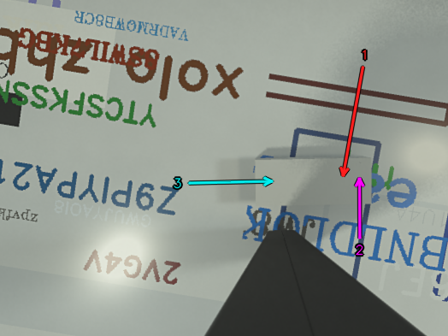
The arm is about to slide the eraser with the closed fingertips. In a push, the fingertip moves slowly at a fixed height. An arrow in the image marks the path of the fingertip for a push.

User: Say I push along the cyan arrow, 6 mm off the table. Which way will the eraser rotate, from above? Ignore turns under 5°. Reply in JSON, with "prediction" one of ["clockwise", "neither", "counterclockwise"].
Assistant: {"prediction": "neither"}
